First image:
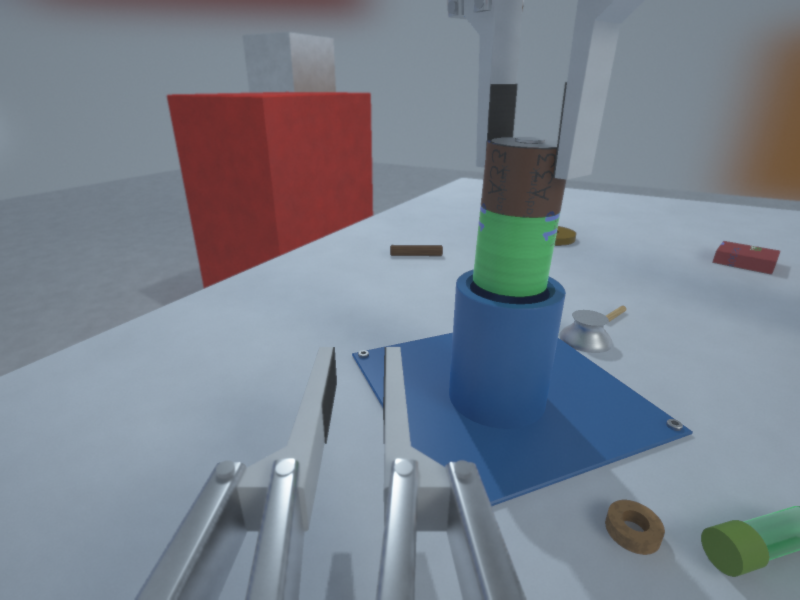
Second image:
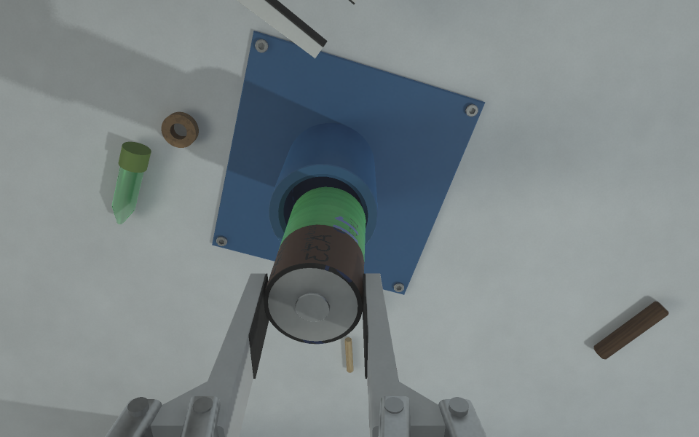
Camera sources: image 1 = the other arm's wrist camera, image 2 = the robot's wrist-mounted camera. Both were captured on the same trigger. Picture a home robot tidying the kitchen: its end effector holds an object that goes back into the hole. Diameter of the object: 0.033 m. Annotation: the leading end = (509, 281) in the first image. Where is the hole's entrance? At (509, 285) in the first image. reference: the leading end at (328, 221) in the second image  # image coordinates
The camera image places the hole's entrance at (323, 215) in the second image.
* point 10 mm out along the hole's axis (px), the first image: (512, 264)
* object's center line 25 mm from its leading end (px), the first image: (516, 228)
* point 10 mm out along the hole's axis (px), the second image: (321, 226)
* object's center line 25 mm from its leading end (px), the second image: (322, 250)
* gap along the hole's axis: 1 mm
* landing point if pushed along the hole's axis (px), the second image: (328, 220)
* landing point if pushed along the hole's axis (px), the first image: (508, 282)
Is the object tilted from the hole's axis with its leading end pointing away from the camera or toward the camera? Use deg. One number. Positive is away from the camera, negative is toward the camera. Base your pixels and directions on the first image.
1
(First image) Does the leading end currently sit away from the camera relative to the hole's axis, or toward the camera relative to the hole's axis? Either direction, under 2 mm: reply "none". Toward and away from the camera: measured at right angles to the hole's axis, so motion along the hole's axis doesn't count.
away
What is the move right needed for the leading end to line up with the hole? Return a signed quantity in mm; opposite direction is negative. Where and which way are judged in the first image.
0
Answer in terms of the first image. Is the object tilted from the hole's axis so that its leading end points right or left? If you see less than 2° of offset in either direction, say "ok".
ok
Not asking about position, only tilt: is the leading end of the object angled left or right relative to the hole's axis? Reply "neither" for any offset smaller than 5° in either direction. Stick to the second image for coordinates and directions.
neither
